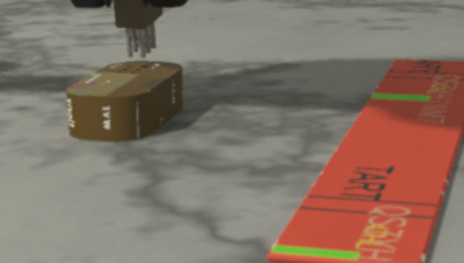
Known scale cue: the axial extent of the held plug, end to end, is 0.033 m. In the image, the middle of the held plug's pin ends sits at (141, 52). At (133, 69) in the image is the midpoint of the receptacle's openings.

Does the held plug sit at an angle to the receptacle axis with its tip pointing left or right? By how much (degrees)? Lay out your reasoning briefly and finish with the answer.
Tip at (141, 52)
10 mm back along its center line: (139, 12)
If it were straight, that would be at (140, 11)
The difference has a component of 1.6 px left
At about 4.06 px/mm, that's 1.6 / 4.06 = 0.4 mm
Its rear end leans asin(0.4 / 10) = 2° that way, so its tip points right
Final answer: 2 degrees right
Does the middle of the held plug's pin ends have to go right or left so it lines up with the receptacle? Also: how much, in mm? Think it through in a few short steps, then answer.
Tip at (141, 52), receptacle at (133, 69)
Gap along the axis ≈ 3.6 mm
Pushed straight in, it lands at (142, 66)
Its miss has a component of 9.1 px right
Scale that way ≈ 3.99 px/mm
Offset = 9.1 / 3.99 = 2.3 mm
Final answer: 2.3 mm left
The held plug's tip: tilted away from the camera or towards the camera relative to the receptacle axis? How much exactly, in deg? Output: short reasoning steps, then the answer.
If it were straight, the held plug would be seen about 79° from end-on
It's seen about 71° from end-on
Its rear end leans 79 - 71 = 8° towards the camera, so its tip points away from the camera
Final answer: 8 degrees away
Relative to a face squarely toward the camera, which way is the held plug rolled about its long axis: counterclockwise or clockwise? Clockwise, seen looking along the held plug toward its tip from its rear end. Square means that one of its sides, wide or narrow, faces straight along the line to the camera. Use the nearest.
clockwise
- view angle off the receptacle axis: 78 degrees
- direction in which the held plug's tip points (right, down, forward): [0.07, 0.84, 0.53]
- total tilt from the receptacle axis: 9 degrees
